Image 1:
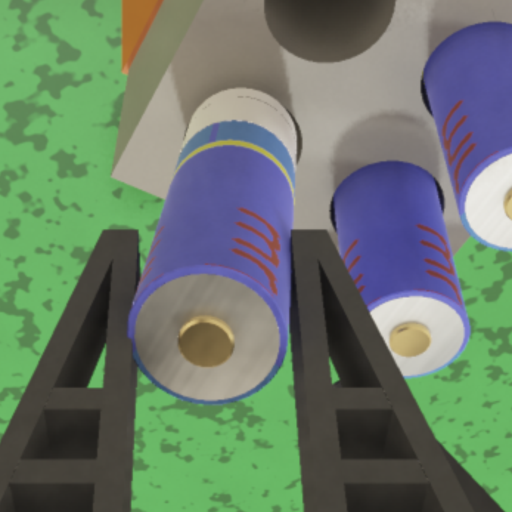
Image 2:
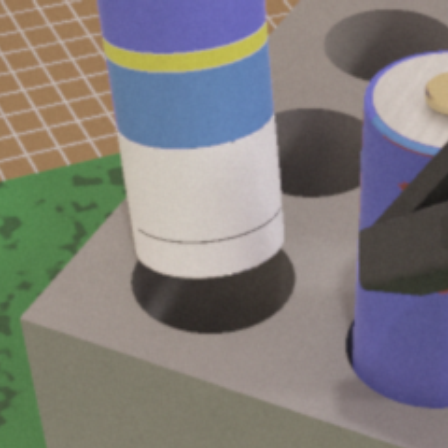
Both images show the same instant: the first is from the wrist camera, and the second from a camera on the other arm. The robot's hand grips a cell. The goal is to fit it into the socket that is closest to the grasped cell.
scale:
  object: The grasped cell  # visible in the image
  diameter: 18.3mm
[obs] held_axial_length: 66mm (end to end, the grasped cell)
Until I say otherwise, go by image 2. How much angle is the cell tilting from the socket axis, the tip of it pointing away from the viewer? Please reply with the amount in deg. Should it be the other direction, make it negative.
-12
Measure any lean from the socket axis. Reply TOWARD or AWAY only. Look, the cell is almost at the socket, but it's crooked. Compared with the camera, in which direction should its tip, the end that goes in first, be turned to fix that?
AWAY
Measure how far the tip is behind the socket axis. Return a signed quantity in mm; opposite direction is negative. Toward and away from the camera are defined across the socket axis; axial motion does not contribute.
2.8
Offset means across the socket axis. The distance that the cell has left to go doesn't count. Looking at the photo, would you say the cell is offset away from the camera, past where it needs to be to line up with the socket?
Yes
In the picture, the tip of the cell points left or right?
right
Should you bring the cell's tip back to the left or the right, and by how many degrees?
The left, 3°
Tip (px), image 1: (241,140)
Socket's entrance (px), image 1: (242,145)
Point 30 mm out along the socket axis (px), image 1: (243,254)
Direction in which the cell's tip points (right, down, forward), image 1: [0.10, -0.46, 0.88]
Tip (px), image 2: (210,243)
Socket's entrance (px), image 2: (213,278)
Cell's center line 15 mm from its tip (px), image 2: (196,127)
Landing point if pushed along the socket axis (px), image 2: (211,263)
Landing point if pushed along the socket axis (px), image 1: (241,131)
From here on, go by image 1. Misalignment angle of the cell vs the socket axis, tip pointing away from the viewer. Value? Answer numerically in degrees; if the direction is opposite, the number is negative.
12
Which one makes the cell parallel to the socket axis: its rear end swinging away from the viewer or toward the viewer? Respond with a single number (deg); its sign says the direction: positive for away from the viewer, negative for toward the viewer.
12
